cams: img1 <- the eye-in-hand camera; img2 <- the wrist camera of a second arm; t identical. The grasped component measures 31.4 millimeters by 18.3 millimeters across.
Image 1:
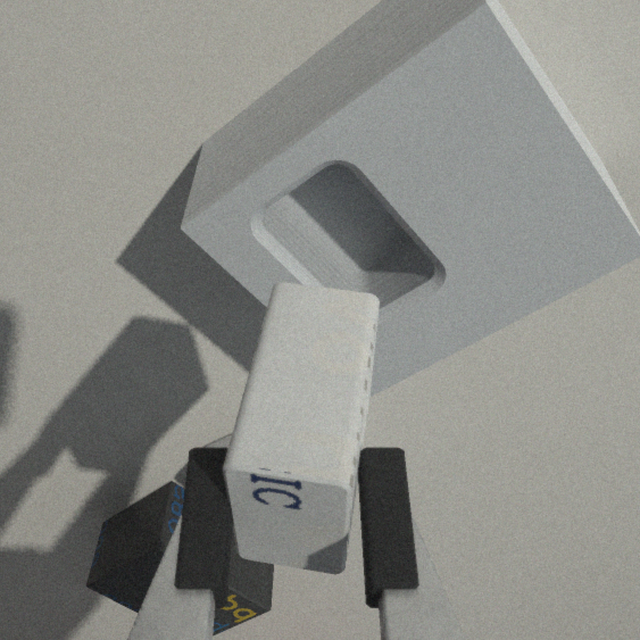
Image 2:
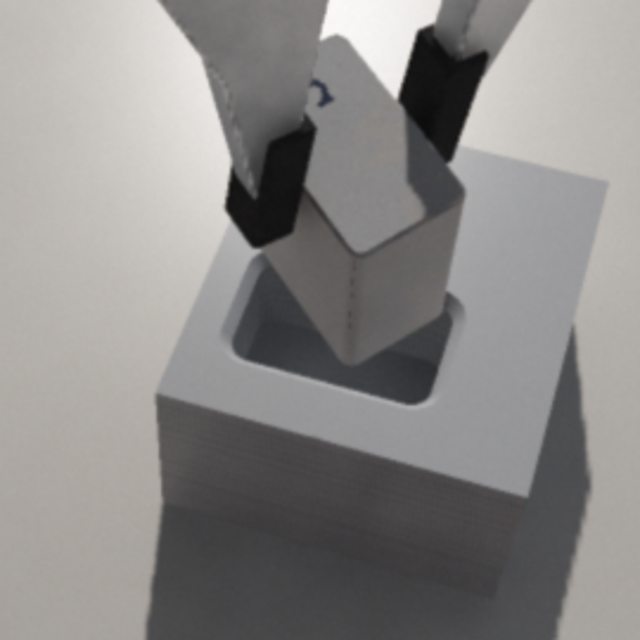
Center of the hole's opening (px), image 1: [350, 251]
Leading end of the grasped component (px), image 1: [324, 344]
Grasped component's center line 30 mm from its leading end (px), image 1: [295, 491]
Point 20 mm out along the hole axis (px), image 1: [352, 316]
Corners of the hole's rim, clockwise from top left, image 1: [252, 223], [340, 162], [443, 278], [358, 327]
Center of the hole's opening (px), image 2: [343, 325]
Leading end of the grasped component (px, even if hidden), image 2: [340, 264]
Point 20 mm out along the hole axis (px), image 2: [351, 250]
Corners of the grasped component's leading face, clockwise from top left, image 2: [242, 218], [333, 166], [442, 311], [348, 367]
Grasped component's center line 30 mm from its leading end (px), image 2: [346, 163]
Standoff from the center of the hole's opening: 23.6 mm
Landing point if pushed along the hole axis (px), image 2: [331, 352]
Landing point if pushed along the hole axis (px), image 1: [325, 265]

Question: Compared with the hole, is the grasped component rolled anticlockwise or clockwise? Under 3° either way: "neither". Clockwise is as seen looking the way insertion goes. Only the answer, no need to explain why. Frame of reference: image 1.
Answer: Clockwise

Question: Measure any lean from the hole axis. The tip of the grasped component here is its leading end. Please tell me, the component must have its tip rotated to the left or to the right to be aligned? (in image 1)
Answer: To the left.

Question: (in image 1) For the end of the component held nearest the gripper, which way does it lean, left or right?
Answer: left

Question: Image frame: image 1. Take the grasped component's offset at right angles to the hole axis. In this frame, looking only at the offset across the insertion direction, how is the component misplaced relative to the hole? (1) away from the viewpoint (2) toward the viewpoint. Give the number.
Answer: 1

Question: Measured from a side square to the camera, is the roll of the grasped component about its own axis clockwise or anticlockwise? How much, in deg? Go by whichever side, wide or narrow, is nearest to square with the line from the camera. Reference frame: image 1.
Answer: Anticlockwise, 6°

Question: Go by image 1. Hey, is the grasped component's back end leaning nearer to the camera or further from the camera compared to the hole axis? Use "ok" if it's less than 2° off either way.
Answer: Further

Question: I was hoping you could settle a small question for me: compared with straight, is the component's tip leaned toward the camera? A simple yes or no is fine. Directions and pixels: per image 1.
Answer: Yes
